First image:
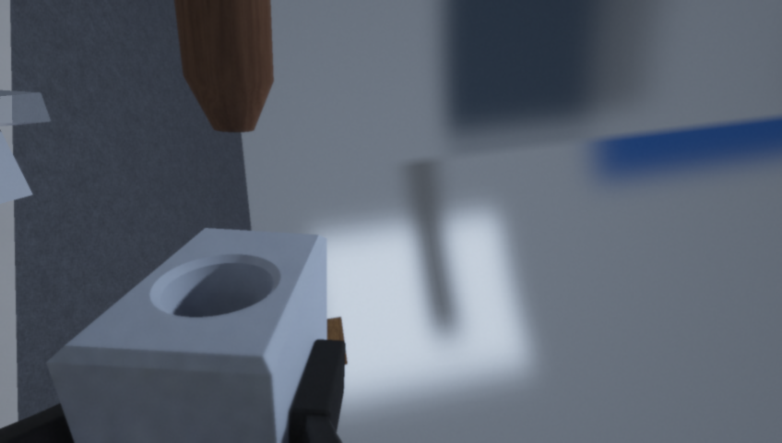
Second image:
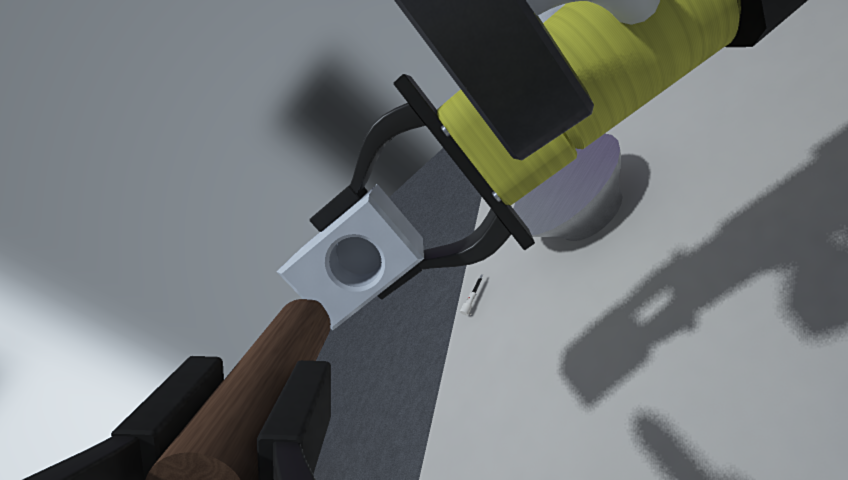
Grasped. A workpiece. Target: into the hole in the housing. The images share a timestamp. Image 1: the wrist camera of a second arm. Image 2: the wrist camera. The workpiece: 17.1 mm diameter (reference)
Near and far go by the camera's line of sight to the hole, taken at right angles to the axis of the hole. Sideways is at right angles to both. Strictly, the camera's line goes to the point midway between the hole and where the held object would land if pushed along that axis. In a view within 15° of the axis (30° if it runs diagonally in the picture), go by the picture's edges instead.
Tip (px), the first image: (234, 129)
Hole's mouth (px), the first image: (219, 281)
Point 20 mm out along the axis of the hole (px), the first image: (207, 190)
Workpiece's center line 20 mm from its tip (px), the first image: (226, 25)
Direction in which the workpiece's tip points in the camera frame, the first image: [-0.07, 0.93, 0.36]
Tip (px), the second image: (312, 310)
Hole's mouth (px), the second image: (355, 263)
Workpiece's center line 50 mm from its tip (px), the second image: (256, 398)
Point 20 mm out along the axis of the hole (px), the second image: (347, 279)
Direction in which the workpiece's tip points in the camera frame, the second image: [0.00, -0.24, 0.97]
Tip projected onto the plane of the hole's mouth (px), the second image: (329, 281)
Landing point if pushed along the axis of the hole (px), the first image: (245, 252)
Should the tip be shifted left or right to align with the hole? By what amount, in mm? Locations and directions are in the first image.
Left, 6.1 mm
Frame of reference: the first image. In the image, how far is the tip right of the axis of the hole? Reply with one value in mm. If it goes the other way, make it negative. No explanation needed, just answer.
6.1
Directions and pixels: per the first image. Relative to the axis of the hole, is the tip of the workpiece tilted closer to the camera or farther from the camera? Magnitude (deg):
0 degrees
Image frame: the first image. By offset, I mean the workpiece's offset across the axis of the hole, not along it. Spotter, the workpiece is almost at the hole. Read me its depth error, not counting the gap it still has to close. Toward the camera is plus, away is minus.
-11.9 mm
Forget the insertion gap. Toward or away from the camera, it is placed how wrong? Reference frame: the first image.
Too far away from the camera
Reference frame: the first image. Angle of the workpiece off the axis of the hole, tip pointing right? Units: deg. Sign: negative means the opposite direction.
-1
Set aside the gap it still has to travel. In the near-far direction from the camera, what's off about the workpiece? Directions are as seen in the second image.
It's too far from the camera.
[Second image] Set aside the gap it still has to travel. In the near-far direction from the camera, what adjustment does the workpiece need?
Move it nearer the camera.
